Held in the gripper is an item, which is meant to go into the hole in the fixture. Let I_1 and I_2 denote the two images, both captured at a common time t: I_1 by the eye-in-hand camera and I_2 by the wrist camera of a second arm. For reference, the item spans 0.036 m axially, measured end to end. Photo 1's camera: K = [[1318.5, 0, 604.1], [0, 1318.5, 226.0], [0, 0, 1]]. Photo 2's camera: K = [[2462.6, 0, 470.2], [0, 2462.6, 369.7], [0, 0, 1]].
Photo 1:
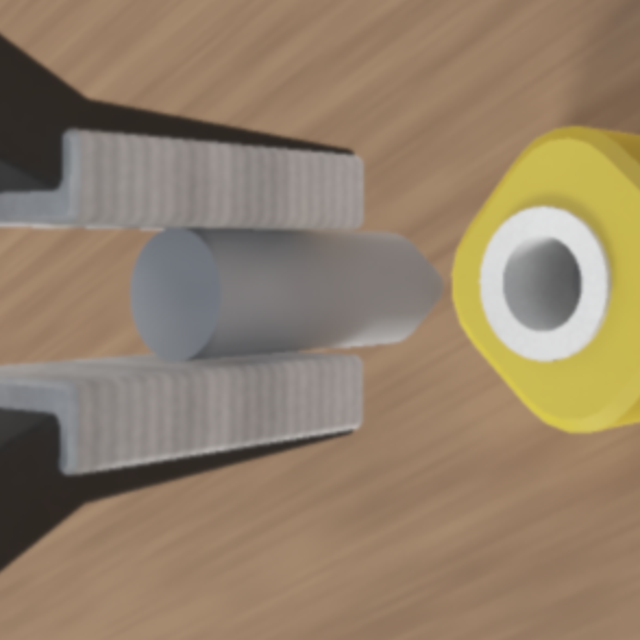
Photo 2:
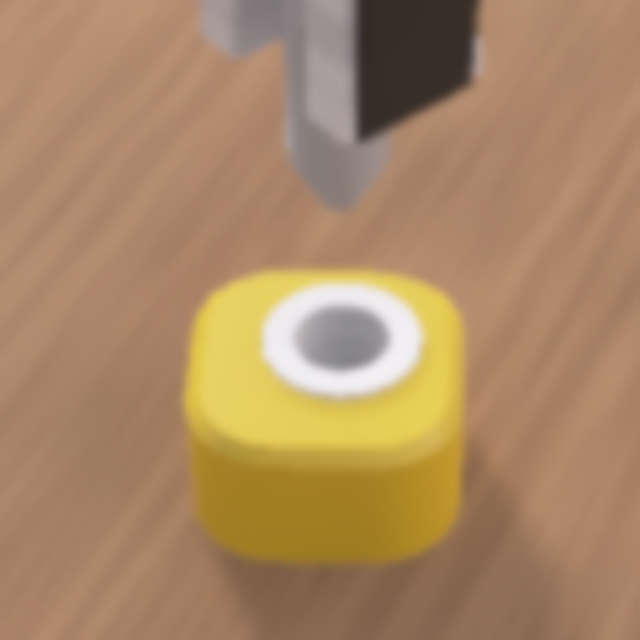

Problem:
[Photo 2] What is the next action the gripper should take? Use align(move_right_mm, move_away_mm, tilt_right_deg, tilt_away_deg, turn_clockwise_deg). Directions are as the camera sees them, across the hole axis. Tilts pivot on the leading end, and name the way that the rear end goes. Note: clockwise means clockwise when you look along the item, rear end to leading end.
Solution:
align(0.0, 0.1, 0, 0, 0)
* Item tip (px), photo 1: [428, 286]
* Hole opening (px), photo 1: [541, 283]
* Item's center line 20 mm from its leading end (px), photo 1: [302, 290]
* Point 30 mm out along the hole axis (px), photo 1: [386, 288]
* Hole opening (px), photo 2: [341, 337]
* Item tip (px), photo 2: [339, 199]
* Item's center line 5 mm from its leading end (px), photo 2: [339, 167]
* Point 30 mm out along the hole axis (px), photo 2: [338, 152]
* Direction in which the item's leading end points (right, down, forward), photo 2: [-0.03, 0.71, 0.70]
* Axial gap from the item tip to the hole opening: 22.8 mm
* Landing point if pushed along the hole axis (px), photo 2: [341, 338]
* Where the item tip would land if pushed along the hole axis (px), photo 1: [542, 282]
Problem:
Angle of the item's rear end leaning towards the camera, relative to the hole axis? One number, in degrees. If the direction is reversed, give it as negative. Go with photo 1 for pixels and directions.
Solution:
0
